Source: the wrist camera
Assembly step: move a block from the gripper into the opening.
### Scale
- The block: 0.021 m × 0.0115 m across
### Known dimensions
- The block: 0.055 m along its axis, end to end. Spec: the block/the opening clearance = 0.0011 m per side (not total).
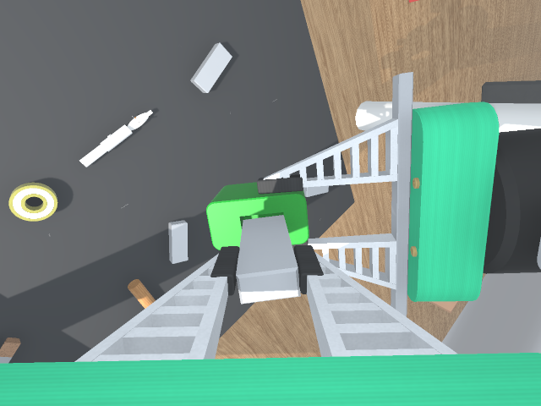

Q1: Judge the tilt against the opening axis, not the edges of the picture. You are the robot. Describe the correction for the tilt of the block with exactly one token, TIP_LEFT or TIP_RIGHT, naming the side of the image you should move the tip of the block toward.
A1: TIP_RIGHT
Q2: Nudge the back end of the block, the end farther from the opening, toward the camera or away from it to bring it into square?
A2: Away from it
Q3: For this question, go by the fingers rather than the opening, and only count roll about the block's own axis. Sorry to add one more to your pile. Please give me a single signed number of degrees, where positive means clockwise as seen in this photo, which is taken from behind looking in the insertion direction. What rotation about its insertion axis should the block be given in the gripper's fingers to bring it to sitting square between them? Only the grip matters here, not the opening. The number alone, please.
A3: 6
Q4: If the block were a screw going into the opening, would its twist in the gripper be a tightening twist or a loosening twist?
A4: It would be a loosening twist of 6 degrees.
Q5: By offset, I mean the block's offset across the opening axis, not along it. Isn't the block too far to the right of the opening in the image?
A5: Yes
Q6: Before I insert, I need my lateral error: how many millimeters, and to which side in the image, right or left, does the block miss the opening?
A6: 1 mm, right
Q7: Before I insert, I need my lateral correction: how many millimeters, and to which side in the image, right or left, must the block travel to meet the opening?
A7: 1 mm, left
